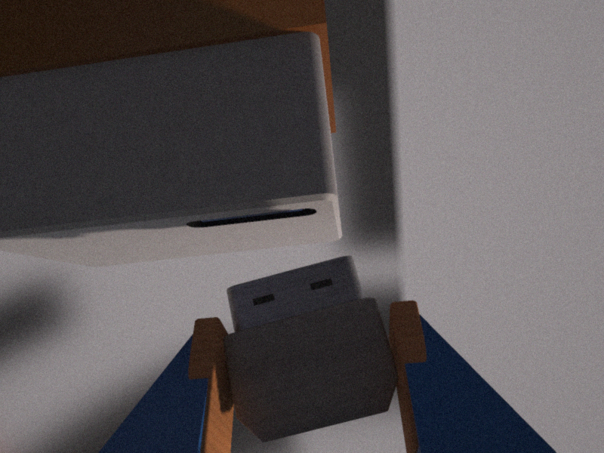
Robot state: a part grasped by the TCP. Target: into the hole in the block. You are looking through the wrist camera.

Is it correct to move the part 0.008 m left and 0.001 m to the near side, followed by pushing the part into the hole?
Not yet. Swing the part's tail end 8° left and 7° to the far side, pivoting on its leading end. Then make that move, and slide it straight in.

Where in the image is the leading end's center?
(289,273)

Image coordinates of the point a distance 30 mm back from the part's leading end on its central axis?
(320,403)

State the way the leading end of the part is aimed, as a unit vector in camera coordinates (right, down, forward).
[-0.24, -0.92, 0.31]

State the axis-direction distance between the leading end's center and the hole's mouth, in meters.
0.014 m

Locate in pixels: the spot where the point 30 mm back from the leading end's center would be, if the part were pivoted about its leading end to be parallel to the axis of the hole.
(301,405)

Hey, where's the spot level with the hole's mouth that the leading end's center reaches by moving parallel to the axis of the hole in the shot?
(284,216)

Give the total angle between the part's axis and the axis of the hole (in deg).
11°
